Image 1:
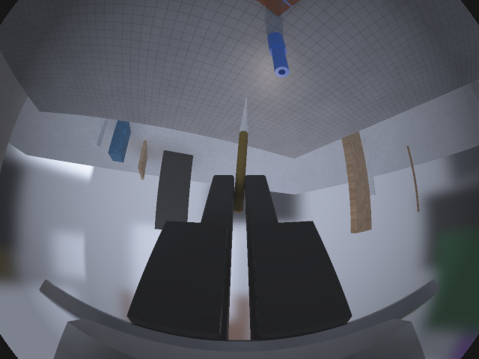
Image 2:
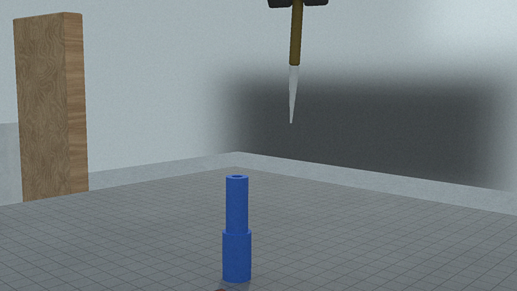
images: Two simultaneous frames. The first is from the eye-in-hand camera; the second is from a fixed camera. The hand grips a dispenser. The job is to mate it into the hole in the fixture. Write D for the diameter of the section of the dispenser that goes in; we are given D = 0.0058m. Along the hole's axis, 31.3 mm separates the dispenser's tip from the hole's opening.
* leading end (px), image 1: (246, 97)
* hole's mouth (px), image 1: (282, 72)
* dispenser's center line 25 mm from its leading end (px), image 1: (244, 124)
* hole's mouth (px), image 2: (237, 176)
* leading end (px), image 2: (290, 123)
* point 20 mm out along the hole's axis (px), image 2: (237, 141)
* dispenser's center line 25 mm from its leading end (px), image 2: (293, 77)
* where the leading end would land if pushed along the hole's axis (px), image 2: (289, 178)
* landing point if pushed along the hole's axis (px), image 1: (246, 71)
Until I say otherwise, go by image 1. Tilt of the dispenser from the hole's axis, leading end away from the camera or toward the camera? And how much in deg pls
away, 1°
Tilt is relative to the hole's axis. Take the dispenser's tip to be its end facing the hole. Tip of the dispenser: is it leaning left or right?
Right.
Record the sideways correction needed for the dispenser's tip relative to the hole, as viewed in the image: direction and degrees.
Left, 2°
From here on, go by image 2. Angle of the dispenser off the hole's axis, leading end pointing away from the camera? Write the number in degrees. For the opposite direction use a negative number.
+1
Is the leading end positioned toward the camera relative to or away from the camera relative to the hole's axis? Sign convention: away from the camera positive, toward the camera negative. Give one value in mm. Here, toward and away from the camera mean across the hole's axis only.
-5.8
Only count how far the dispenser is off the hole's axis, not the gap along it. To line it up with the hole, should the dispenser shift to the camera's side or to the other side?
the other side
